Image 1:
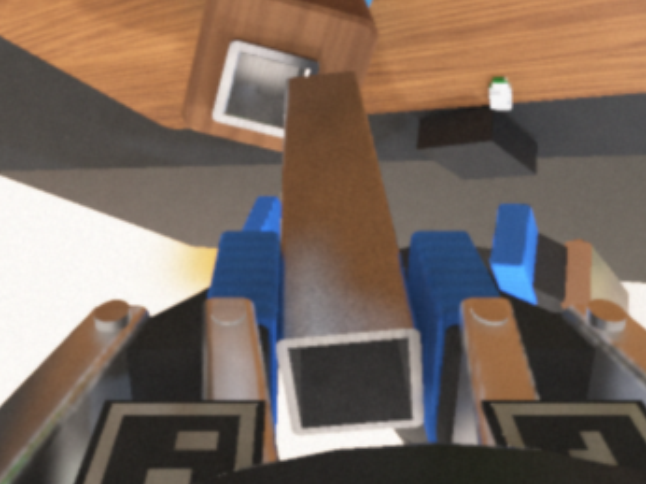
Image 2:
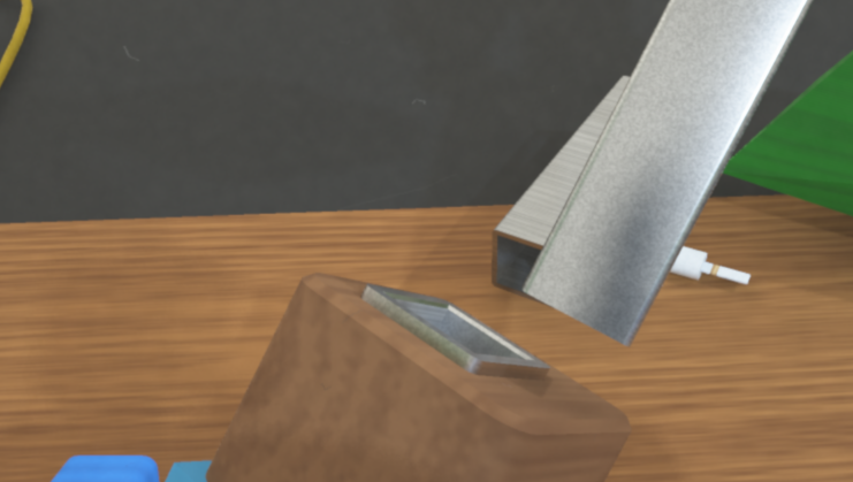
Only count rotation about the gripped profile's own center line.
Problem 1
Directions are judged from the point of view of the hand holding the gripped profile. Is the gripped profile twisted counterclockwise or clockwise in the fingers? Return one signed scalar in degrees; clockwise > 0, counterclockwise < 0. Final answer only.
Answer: -7
